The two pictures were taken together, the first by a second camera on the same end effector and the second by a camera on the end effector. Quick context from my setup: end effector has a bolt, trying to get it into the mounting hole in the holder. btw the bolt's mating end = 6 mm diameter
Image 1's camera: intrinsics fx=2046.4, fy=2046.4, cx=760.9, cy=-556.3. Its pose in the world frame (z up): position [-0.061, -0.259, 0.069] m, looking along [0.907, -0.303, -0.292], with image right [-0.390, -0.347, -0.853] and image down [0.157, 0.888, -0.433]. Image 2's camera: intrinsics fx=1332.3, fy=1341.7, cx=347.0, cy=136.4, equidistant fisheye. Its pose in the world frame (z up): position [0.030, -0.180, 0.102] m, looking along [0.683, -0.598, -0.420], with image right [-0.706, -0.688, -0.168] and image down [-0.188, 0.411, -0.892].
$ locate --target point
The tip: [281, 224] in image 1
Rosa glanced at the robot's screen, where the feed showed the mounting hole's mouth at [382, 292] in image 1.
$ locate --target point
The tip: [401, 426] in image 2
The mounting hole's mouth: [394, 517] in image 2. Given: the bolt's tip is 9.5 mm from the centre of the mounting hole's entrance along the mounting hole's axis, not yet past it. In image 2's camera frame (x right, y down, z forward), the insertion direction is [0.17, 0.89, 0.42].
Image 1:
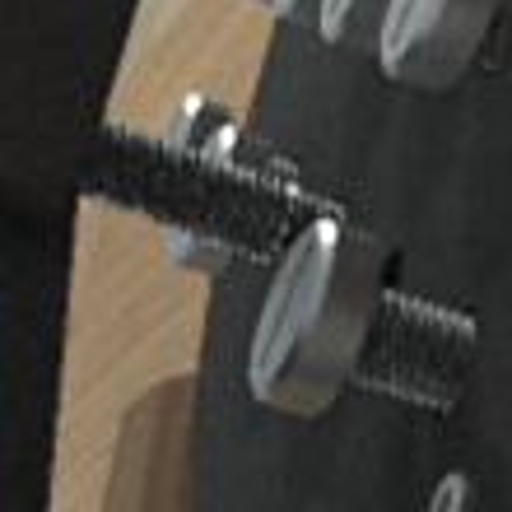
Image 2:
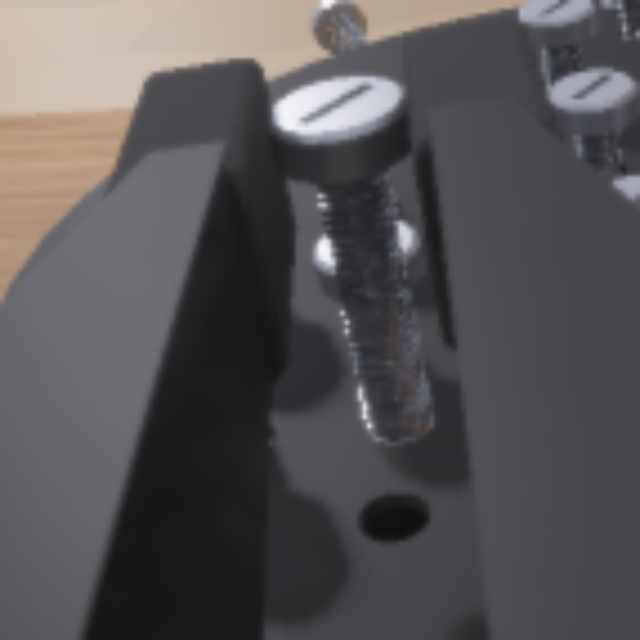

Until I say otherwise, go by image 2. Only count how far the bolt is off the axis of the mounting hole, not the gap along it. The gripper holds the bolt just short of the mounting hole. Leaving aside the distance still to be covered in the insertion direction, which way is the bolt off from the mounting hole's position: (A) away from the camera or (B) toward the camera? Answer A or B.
A
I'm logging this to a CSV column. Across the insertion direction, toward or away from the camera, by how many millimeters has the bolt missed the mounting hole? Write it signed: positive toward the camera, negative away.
-1
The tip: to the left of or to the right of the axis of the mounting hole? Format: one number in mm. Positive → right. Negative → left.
2
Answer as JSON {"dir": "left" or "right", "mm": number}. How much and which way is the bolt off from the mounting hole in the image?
{"dir": "right", "mm": 2}
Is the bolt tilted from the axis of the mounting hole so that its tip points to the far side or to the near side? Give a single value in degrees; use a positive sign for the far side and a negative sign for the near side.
-1
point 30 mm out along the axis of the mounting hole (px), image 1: [2, 161]
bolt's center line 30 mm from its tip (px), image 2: [338, 114]
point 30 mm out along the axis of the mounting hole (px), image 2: [337, 234]
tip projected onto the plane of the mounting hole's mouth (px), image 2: [416, 506]
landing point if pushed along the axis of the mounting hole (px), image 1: [397, 264]
